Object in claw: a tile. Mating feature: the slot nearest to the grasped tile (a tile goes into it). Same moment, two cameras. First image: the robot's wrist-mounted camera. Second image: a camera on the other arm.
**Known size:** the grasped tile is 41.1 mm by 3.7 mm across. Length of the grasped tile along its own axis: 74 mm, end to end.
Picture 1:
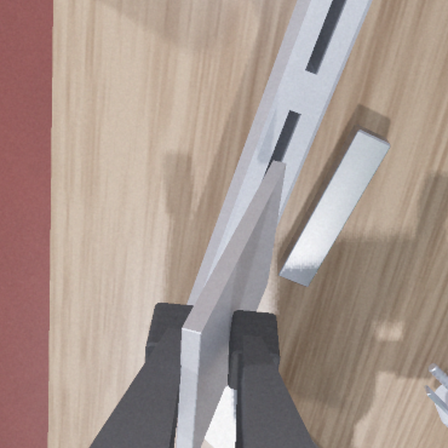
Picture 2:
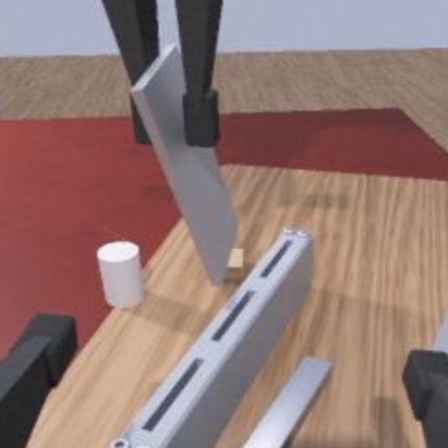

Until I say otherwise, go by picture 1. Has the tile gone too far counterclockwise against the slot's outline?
Yes

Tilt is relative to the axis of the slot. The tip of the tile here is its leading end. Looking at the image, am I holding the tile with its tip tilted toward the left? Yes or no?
No

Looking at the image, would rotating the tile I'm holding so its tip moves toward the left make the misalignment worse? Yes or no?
No

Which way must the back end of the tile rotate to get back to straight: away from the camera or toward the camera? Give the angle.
Toward the camera, 4°

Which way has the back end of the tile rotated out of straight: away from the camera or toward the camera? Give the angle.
Away from the camera, 4°

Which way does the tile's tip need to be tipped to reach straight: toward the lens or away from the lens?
Away from the lens, by 4°.

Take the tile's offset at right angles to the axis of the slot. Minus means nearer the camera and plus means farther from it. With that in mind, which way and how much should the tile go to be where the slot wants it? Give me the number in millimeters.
-4.6 mm

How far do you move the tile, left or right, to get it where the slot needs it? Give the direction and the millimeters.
2.2 mm right

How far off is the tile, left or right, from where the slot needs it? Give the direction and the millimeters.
2.2 mm left
